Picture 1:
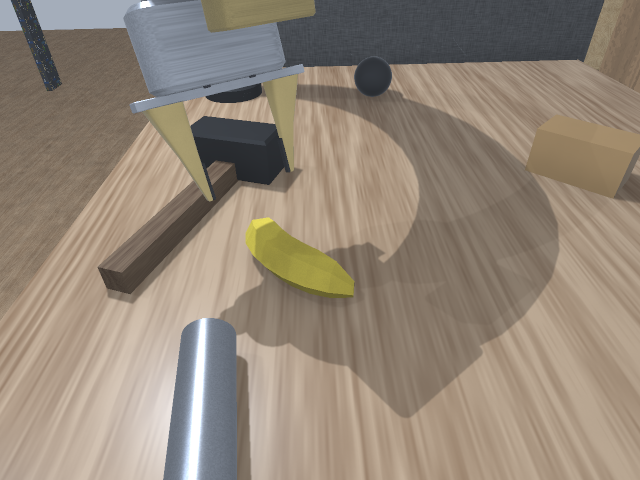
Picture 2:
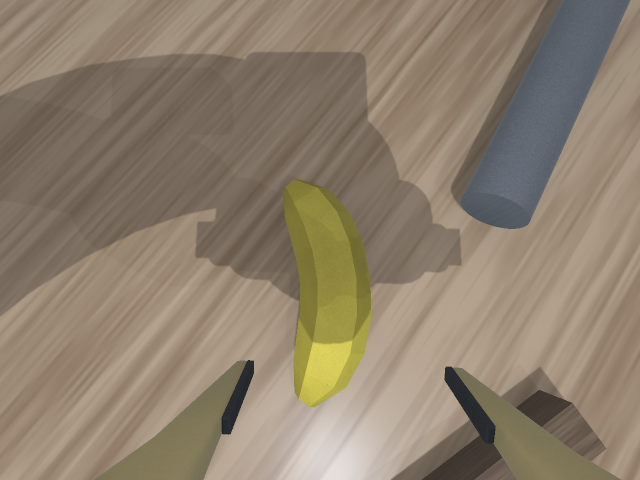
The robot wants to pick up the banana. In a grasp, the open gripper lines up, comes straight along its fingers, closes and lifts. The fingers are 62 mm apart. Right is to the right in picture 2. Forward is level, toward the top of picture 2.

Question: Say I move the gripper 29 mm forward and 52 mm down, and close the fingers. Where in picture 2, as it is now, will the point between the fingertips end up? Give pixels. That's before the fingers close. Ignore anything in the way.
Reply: (338, 287)

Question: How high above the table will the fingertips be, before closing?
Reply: 14 mm

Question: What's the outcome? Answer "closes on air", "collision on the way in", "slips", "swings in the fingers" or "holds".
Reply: holds
